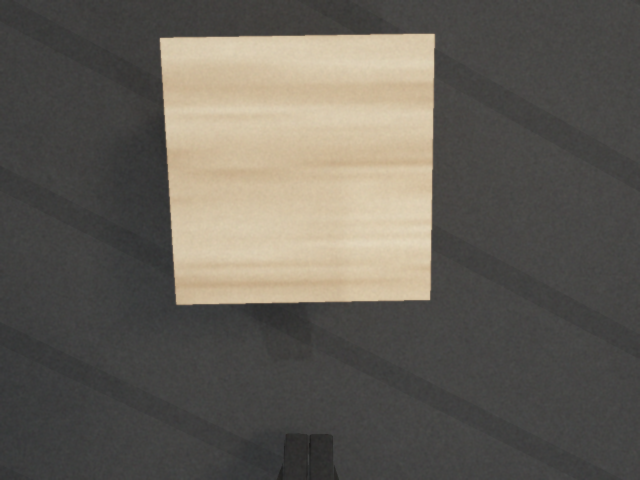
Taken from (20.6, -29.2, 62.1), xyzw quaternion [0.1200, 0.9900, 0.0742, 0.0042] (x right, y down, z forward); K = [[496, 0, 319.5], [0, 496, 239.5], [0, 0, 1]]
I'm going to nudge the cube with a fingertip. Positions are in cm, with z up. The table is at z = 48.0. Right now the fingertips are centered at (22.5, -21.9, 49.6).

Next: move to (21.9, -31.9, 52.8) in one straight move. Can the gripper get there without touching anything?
No.
